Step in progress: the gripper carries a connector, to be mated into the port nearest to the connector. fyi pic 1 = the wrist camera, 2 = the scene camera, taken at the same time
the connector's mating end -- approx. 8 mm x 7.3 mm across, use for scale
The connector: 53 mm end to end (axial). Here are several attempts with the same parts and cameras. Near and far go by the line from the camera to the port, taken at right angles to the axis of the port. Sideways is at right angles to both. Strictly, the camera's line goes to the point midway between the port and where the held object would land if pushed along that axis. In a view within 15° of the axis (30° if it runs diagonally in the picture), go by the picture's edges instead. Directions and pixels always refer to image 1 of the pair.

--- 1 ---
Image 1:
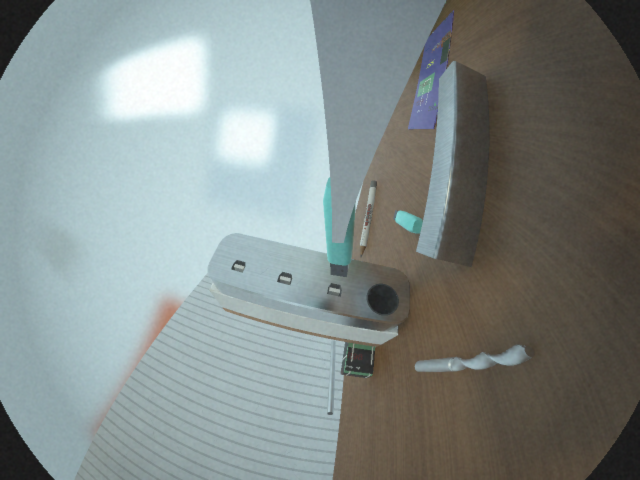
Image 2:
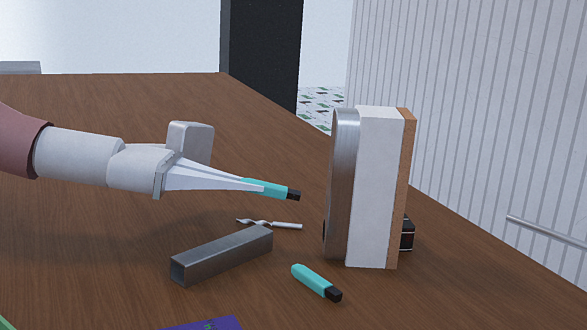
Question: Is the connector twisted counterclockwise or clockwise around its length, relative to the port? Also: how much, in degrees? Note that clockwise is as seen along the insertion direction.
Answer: Clockwise, 2 degrees
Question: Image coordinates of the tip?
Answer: (340, 270)
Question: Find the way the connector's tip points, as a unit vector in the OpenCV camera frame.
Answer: [0.07, 0.64, 0.77]

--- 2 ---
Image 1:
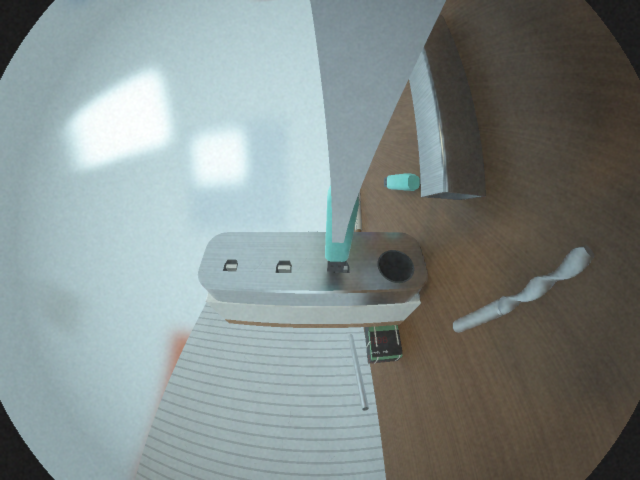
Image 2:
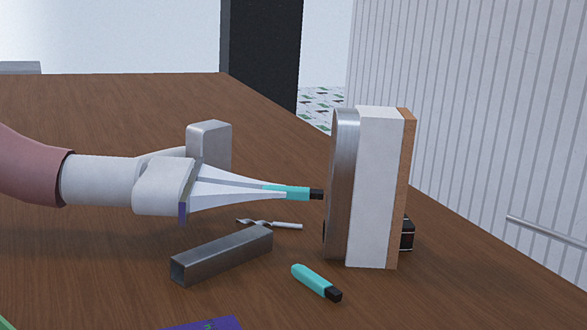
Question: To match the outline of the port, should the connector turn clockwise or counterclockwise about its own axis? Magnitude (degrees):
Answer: Counterclockwise, 2 degrees
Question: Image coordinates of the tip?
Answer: (335, 265)
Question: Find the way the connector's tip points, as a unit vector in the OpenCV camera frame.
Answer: [0.00, 0.58, 0.81]

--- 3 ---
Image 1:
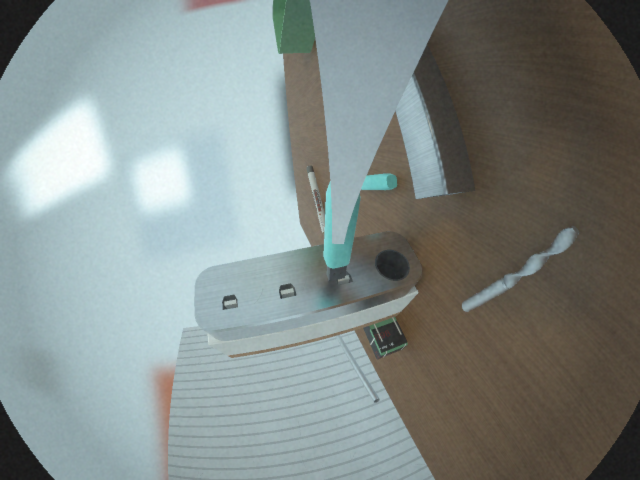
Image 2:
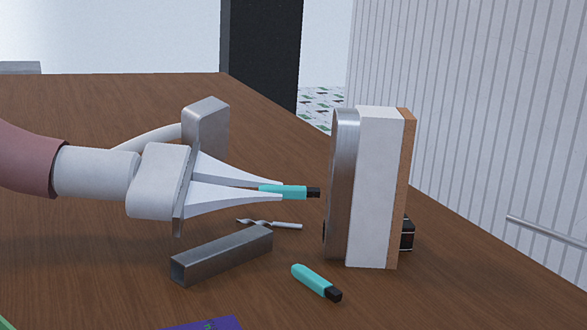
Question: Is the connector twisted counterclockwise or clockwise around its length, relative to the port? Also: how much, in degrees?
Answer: Clockwise, 1 degree
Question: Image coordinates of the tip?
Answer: (334, 274)
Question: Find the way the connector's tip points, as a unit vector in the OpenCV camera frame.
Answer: [-0.01, 0.69, 0.73]

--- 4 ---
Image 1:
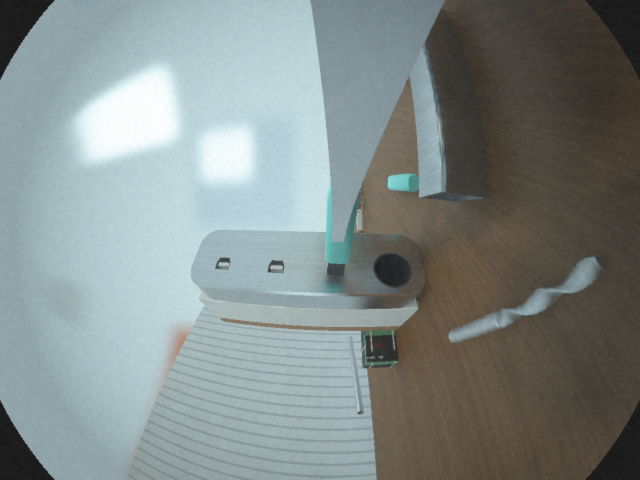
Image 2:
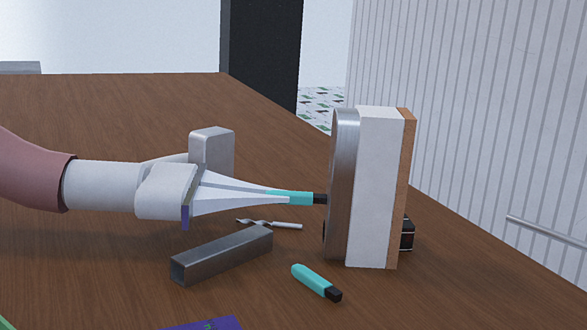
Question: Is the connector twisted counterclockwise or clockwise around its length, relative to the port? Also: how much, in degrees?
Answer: 0 degrees
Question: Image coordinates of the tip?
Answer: (335, 268)
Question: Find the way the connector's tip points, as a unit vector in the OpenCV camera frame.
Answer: [0.00, 0.62, 0.78]
